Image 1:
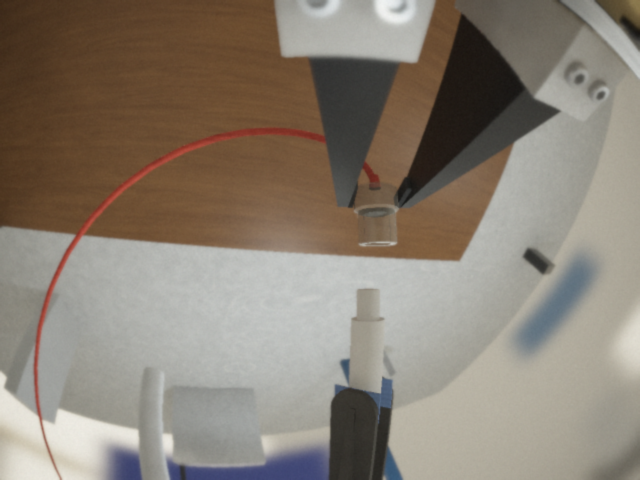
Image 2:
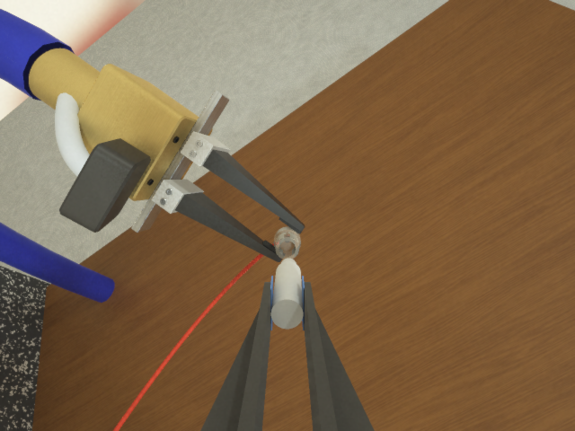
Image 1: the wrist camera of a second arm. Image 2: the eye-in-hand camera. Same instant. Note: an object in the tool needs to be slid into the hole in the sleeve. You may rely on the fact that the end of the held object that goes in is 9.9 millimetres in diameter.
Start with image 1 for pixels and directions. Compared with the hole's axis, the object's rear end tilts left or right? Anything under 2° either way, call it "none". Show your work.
Tip at (368, 289)
30 mm back along its center line: (366, 357)
If it were straight, that would be at (367, 357)
The difference has a component of 0.9 px left
At about 2.31 px/mm, that's 0.9 / 2.31 = 0.4 mm
Its rear end leans asin(0.4 / 30) = 1° that way, so its tip points right
Final answer: none
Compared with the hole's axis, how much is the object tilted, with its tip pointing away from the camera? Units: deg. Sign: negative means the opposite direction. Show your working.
Tip at (368, 289)
30 mm back along its center line: (366, 357)
If it were straight, that would be at (367, 357)
The difference has a component of 0.2 px toward the camera
At about 0.76 px/mm, that's 0.2 / 0.76 = 0.3 mm
Its rear end leans asin(0.3 / 30) = 1° that way, so its tip points away from the camera
Final answer: 1
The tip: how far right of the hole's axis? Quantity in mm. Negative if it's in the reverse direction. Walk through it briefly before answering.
Tip at (368, 289), hole at (377, 244)
Gap along the axis ≈ 18.6 mm
Pushed straight in, it lands at (367, 245)
Its miss has a component of 10.1 px left
Scale that way ≈ 2.38 px/mm
Offset = 10.1 / 2.38 = 4.2 mm
Final answer: -4.2
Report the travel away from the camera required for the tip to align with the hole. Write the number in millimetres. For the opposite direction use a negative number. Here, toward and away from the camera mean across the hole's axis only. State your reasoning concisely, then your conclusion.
Image 1: tip at (368, 289), hole at (377, 244)
Image 2: tip at (288, 265), hole at (287, 248)
Let g be the gap along the axis, d the offset away from image 1's camera, and s the offset to the right in image 1
s ≈ -4.2 mm
In image 1 it looks 18.7 mm out along the axis: 0.99 g + 0.11 d = 18.7
In image 2 it looks 0.8 mm across the axis (right is positive): 0.93 d + 0.38 s = 0.8
Solving: g = 18.6 mm, d = 2.6 mm
Final answer: -2.6
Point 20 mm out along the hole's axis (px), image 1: (378, 293)
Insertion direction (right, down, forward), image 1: [-0.01, -0.99, 0.13]
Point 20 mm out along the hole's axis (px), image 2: (287, 258)
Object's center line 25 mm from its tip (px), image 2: (288, 281)
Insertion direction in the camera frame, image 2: [0.00, -0.21, 0.98]
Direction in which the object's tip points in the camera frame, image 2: [0.01, -0.22, 0.98]
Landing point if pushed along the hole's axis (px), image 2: (288, 256)
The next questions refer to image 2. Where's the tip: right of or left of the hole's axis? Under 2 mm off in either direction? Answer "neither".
neither
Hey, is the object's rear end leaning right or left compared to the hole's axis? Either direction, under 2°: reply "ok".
ok
